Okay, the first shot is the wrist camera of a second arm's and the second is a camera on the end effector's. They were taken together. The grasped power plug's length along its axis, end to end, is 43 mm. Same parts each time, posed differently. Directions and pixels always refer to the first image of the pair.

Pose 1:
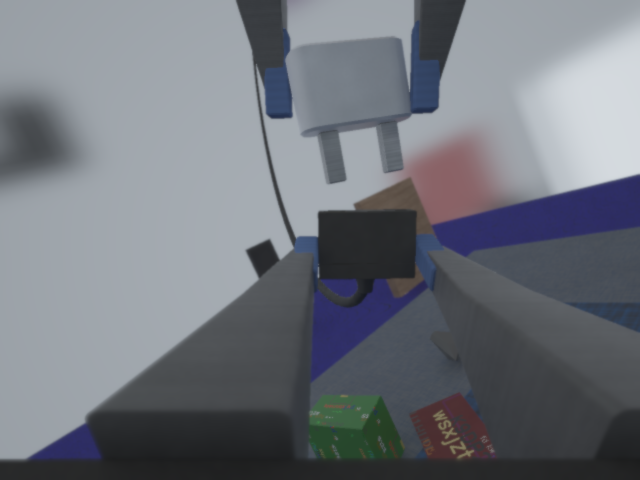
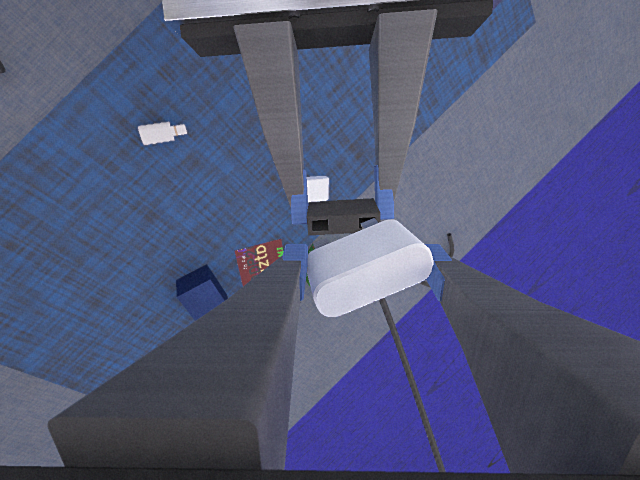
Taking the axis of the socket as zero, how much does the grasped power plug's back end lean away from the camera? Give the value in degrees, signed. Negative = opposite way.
-1.6
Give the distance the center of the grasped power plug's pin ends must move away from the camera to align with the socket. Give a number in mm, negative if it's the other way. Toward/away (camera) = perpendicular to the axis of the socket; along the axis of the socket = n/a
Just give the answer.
-0.1
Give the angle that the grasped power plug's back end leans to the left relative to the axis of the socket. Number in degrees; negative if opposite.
9.8
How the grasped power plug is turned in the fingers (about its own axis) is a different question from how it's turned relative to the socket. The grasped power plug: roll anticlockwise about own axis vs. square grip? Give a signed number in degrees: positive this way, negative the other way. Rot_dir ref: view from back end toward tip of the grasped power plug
20.6
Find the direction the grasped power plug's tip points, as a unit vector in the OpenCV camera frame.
[0.19, 0.97, 0.16]

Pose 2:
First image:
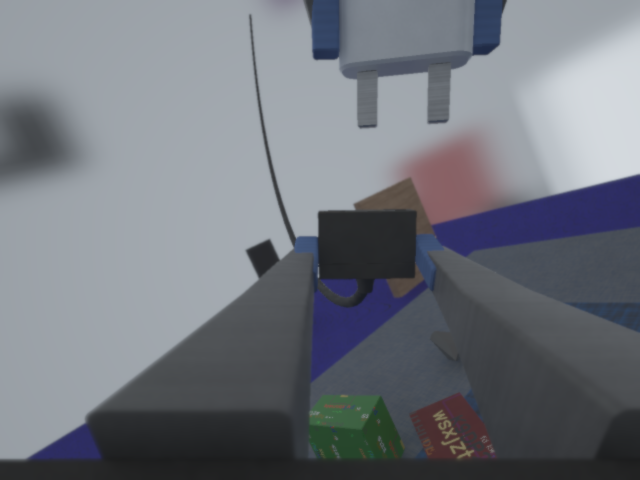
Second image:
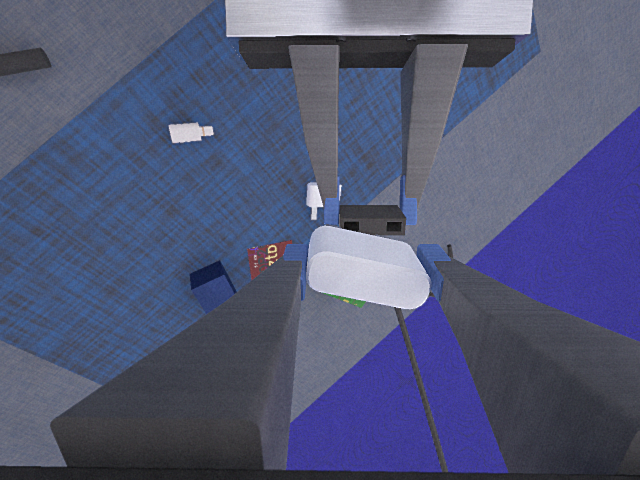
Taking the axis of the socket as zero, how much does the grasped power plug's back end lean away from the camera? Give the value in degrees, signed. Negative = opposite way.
-0.3
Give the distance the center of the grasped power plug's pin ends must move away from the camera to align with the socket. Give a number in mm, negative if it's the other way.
4.7
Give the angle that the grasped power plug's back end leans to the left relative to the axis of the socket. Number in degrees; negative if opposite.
0.2
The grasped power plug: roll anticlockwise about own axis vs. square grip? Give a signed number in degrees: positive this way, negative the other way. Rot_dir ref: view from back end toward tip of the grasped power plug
-12.7
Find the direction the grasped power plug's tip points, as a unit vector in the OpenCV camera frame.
[0.02, 0.99, 0.16]

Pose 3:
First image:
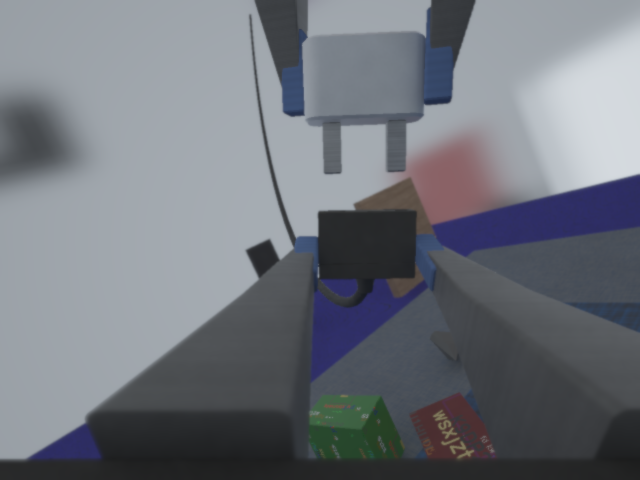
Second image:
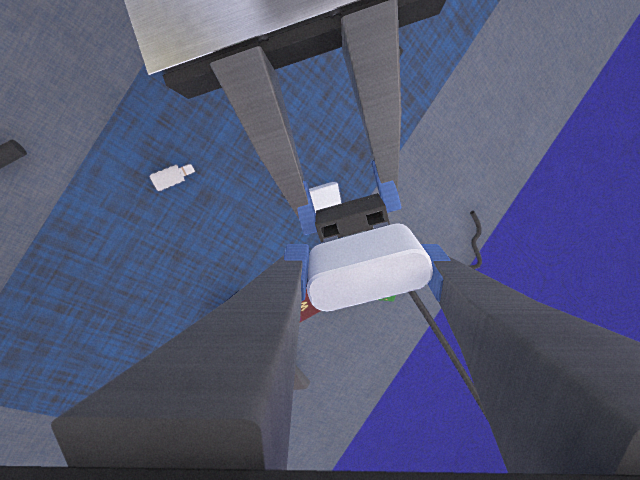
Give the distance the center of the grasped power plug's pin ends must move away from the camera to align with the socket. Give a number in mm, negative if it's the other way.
0.2
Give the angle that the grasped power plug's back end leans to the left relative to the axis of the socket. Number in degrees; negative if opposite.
0.7
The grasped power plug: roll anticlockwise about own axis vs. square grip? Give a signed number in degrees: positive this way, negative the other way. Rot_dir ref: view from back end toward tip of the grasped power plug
16.3
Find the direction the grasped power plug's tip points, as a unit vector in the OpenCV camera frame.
[0.03, 0.99, 0.15]

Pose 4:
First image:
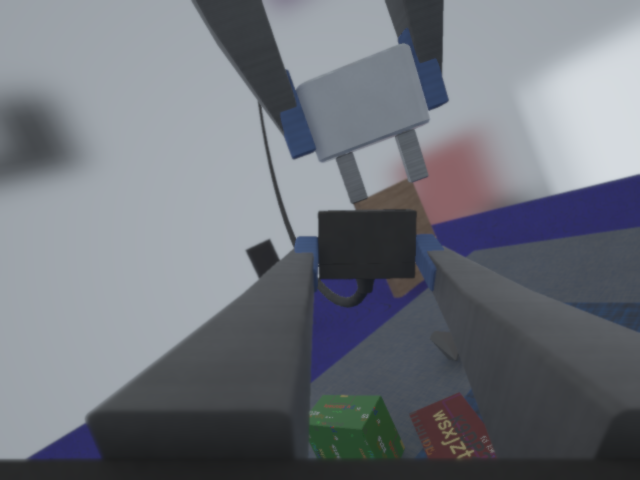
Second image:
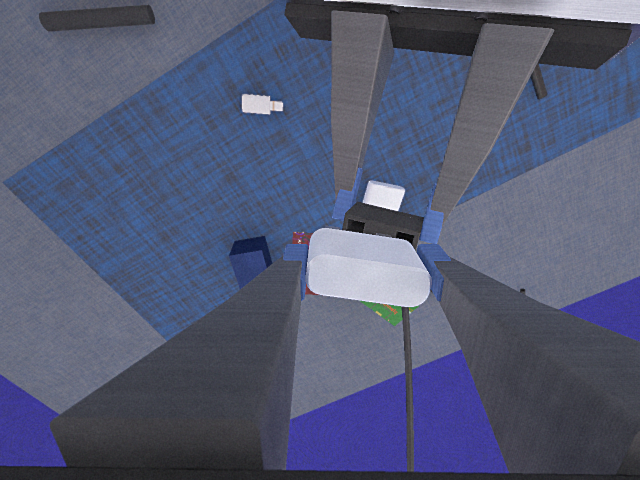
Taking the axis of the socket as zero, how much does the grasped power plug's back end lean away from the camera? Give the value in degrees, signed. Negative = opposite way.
-4.3
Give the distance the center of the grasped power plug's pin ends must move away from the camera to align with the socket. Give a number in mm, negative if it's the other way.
-1.9
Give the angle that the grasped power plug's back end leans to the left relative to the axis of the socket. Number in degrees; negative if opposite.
18.4
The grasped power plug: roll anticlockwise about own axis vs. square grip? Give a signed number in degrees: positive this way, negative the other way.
-8.9
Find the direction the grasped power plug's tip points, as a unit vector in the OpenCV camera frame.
[0.34, 0.93, 0.16]

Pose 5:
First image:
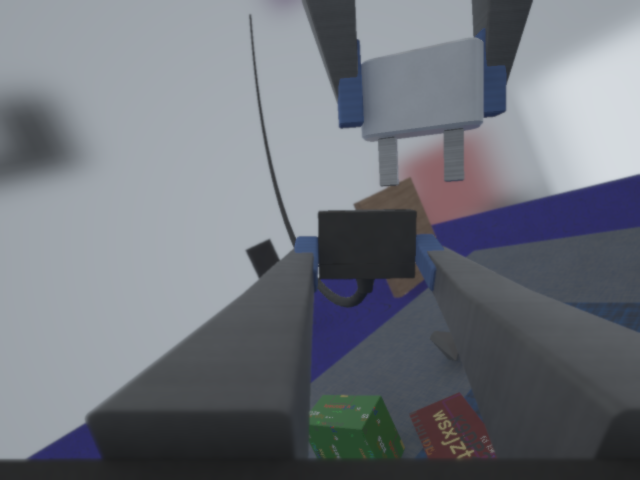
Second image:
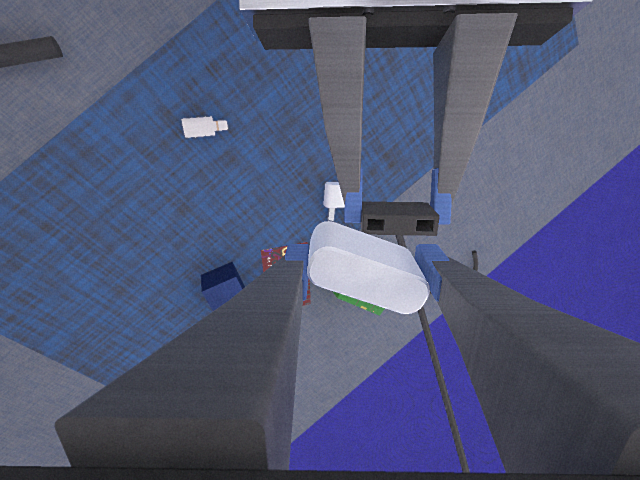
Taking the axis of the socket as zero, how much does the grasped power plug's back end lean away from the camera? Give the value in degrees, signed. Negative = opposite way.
0.2
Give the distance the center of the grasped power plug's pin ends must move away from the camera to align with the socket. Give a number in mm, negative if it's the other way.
-5.0
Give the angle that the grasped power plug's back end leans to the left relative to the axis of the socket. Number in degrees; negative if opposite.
3.0
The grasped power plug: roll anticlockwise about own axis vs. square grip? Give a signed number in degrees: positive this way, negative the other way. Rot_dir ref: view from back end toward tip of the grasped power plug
-20.3
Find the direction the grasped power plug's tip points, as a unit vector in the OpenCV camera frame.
[0.07, 0.99, 0.14]

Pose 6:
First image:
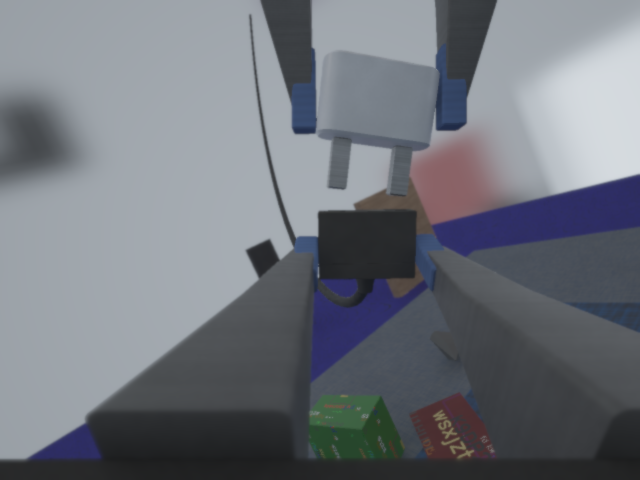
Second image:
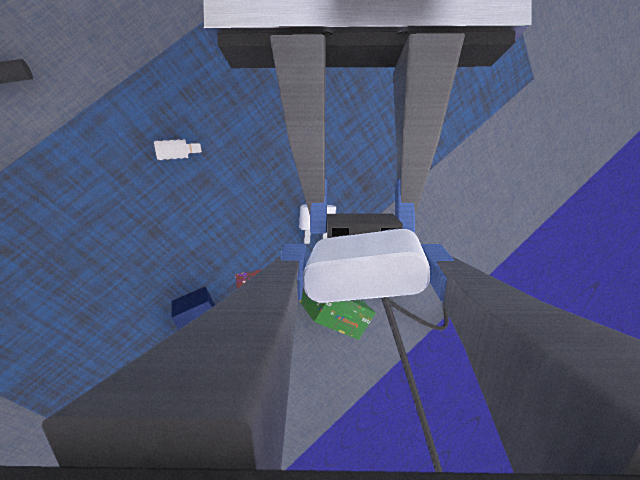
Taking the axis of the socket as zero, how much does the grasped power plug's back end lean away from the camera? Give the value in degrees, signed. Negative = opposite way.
4.0
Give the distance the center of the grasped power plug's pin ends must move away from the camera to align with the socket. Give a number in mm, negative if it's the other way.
0.4
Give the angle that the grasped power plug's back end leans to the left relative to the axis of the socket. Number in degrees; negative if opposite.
-6.6
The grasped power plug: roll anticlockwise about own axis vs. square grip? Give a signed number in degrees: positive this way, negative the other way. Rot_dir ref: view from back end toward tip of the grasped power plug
10.1
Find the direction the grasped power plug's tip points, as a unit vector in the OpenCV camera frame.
[-0.10, 0.99, 0.10]
